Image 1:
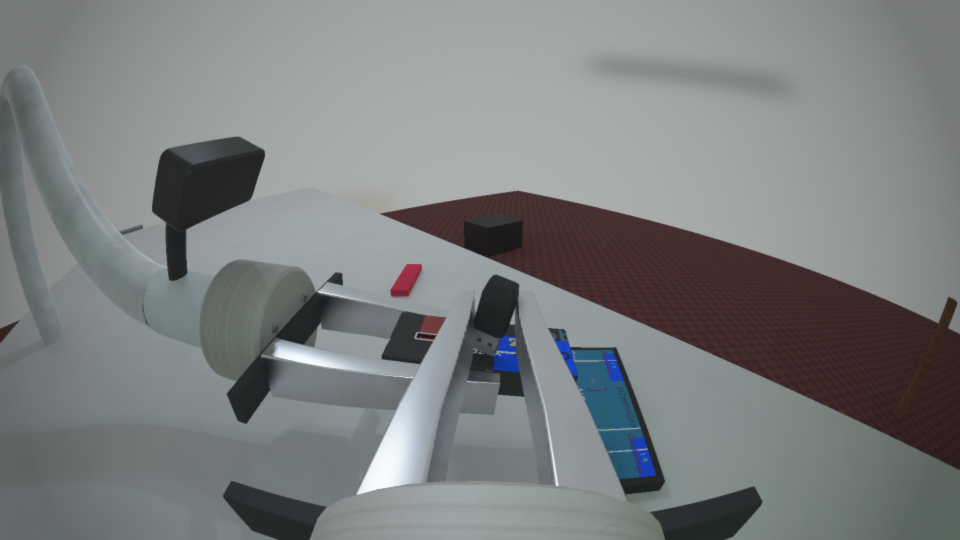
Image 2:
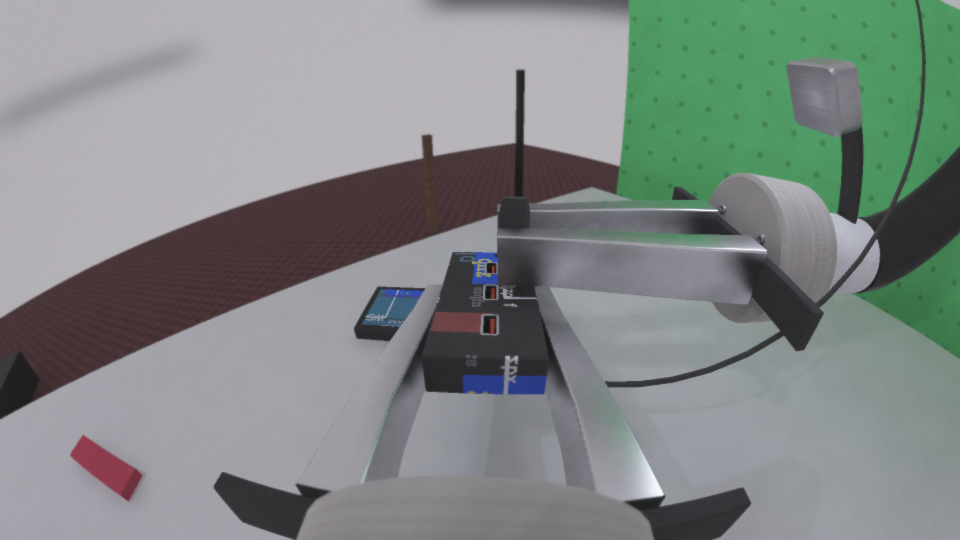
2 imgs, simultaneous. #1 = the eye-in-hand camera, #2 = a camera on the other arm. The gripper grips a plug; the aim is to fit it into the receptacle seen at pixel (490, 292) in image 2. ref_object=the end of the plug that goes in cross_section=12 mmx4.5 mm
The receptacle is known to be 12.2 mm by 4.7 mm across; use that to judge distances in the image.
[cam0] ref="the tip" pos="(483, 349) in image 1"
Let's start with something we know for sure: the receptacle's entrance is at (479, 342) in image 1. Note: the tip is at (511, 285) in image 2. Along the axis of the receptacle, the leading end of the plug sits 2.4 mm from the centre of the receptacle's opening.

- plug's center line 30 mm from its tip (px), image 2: (514, 213)

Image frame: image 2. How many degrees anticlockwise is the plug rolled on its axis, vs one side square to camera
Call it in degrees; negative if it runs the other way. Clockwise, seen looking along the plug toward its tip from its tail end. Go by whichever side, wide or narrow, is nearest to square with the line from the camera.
-16
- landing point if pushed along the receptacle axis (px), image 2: (511, 290)
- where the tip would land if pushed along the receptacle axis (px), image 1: (482, 353)
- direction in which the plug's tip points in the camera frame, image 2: [-0.03, 0.96, 0.28]

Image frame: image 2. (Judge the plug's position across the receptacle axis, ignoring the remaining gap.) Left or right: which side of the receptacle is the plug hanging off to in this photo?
right

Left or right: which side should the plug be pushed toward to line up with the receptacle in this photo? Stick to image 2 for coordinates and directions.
left

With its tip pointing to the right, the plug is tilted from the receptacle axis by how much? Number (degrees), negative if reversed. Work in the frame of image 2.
-1
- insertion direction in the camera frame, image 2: [-0.01, 0.91, 0.42]
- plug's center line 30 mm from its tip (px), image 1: (500, 295)
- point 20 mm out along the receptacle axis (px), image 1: (483, 307)

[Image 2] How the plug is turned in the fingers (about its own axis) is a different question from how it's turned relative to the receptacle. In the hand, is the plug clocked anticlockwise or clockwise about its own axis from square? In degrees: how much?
clockwise, 20°
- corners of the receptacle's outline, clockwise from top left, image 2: (485, 285), (496, 285), (496, 299), (484, 298)

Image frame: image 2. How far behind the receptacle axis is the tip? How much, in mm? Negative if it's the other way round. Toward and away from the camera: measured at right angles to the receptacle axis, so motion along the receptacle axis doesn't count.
2

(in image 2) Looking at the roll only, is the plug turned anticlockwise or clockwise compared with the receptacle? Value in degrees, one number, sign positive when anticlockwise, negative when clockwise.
-19

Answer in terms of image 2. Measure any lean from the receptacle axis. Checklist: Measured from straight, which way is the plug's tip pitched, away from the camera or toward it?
The tip is pitched 9° toward the camera.

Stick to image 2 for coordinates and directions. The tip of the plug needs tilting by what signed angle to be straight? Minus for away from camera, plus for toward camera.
-9°

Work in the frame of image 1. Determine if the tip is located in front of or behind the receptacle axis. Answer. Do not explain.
in front

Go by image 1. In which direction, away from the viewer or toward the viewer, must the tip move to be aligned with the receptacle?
away
